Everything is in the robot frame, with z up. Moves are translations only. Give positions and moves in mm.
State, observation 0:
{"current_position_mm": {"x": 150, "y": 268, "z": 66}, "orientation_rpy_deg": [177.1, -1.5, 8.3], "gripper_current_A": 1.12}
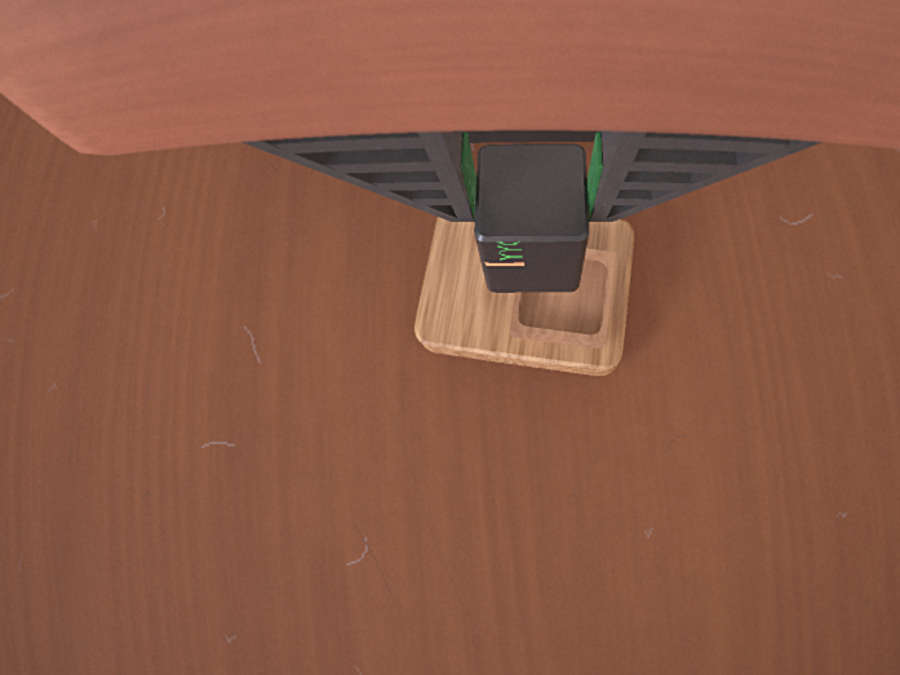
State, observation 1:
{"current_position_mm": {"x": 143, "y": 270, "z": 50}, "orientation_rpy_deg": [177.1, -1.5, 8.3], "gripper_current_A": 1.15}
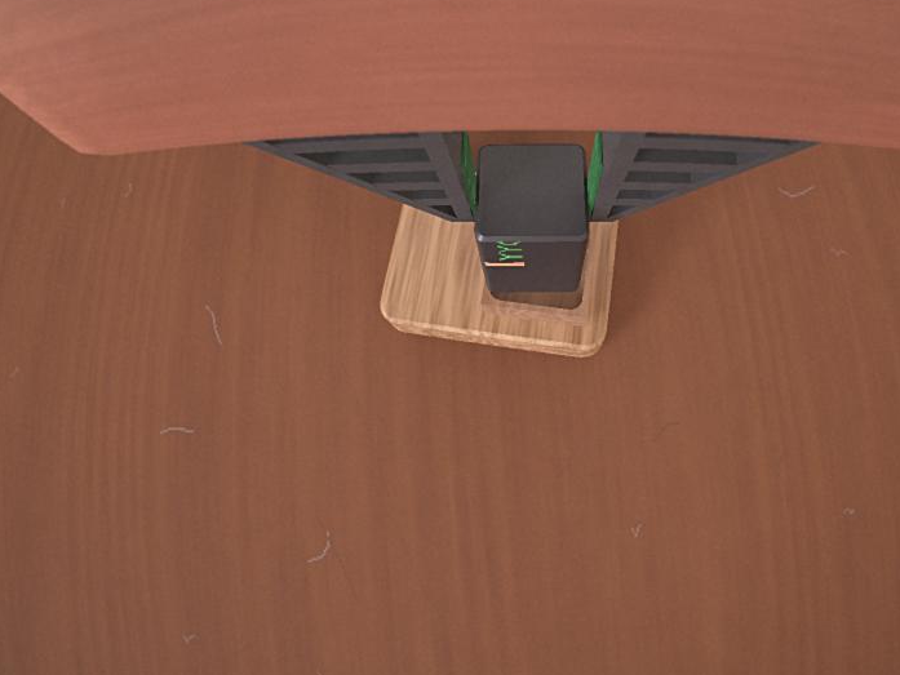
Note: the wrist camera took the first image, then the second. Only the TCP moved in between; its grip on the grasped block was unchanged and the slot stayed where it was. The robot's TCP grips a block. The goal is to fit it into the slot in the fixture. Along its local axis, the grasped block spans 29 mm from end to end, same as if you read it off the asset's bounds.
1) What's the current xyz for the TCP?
{"x": 143, "y": 270, "z": 50}
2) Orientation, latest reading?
[177.1, -1.5, 8.3]
